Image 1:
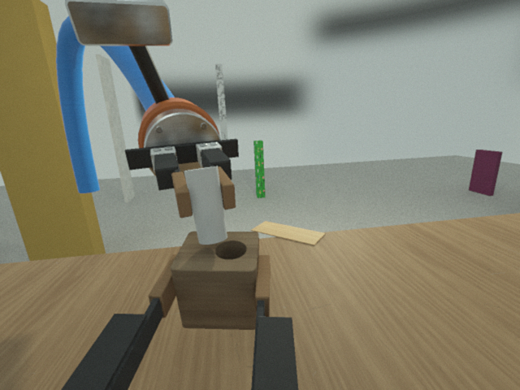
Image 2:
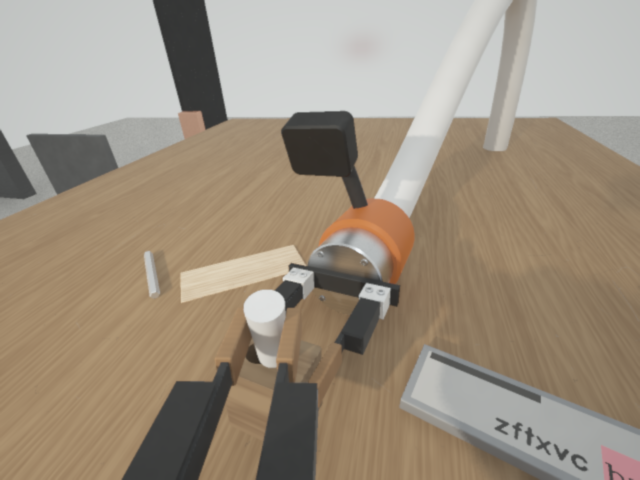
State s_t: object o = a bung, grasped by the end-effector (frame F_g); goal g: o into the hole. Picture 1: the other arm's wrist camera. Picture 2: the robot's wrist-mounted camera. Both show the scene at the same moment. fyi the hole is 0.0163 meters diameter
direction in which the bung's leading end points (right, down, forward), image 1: [0.14, 0.98, 0.15]
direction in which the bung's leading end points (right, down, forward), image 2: [0.01, 0.76, 0.65]
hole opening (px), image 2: [261, 351]
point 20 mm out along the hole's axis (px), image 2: [257, 319]
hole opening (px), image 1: [231, 249]
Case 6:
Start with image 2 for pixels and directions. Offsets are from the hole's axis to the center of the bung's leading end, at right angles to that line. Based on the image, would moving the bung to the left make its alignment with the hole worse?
No
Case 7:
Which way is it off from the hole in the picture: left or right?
Right
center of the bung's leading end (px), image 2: [273, 353]
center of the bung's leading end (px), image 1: [213, 239]
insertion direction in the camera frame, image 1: [0.02, 0.91, 0.42]
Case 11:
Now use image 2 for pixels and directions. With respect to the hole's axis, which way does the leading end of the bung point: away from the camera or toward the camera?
away
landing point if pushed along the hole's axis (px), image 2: [274, 360]
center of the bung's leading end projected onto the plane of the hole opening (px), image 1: [214, 246]
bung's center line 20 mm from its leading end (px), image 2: [269, 329]
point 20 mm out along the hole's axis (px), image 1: [228, 215]
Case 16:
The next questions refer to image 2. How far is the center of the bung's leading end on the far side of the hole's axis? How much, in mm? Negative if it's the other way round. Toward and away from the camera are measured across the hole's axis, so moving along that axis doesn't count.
-7
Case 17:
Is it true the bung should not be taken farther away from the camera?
No
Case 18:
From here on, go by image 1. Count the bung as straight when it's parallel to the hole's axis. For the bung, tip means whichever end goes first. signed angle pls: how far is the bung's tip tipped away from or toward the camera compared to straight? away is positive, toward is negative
-17°
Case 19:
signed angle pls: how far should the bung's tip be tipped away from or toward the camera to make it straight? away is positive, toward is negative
+17°
